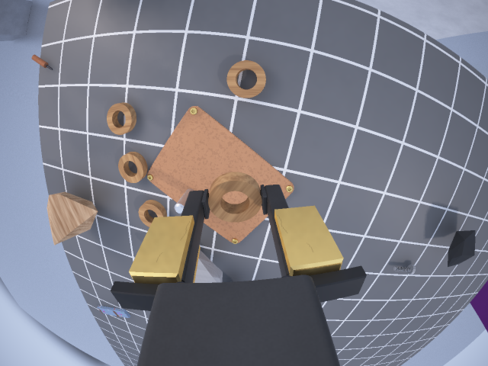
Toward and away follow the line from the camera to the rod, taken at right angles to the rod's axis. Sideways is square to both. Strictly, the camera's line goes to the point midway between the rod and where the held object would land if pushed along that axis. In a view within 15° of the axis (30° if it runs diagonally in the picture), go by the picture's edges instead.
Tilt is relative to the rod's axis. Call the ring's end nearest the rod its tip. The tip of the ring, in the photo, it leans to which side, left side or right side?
left
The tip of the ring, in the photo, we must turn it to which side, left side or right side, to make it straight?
right
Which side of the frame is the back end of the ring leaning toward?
Right
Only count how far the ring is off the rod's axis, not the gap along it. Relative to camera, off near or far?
Near
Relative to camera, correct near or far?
Far
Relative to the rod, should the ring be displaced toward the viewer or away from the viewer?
Away from the viewer
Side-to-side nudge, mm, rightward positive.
-30.1 mm
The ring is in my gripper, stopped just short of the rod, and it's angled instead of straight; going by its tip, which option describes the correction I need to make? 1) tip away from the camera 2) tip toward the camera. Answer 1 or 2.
1
